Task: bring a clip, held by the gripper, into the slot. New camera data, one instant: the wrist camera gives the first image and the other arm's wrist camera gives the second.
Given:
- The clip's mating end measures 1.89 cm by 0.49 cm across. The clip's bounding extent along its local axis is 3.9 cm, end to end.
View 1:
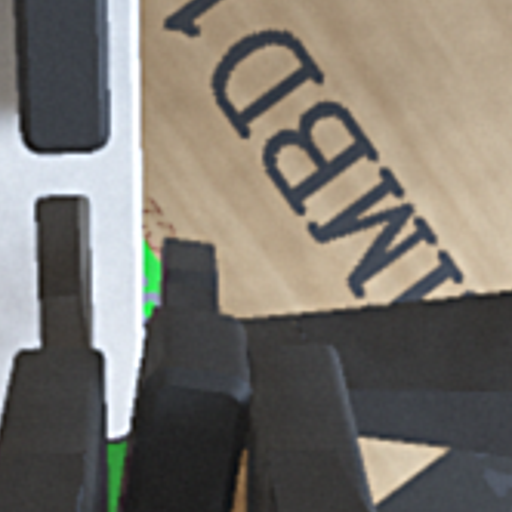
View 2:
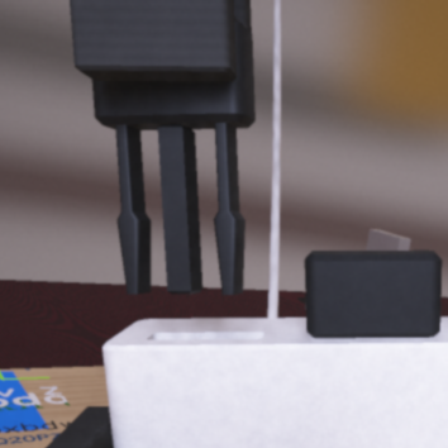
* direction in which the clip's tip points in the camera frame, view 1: [-0.02, -0.33, 0.94]
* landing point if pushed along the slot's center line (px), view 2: (190, 349)
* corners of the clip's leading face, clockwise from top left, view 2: (125, 294), (140, 292), (243, 292), (233, 294)
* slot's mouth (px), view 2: (207, 335)
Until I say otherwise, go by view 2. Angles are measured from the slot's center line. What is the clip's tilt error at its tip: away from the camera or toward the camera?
The tip is off by 6° toward the camera.
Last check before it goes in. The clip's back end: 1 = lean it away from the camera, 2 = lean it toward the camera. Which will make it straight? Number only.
2
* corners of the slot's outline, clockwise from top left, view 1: (33, 195), (90, 193), (95, 381), (40, 384)
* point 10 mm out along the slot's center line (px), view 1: (70, 327)
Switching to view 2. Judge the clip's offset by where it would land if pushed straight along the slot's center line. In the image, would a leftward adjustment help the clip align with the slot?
No
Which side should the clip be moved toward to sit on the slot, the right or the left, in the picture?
right
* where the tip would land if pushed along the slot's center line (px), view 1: (165, 292)
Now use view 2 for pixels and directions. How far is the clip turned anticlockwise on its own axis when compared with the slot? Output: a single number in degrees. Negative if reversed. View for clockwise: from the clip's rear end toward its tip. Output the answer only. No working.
-9
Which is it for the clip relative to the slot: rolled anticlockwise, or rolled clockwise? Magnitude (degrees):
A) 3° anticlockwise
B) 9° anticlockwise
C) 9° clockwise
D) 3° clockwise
C
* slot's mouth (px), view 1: (65, 290)
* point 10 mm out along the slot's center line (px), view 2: (202, 277)
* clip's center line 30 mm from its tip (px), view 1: (176, 467)
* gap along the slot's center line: 8.9 mm
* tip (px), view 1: (175, 325)
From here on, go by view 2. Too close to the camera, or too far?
Too close.
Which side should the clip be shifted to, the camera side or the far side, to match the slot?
The far side, 9.4 mm.
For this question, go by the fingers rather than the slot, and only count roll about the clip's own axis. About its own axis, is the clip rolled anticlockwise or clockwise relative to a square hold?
clockwise
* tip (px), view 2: (185, 293)
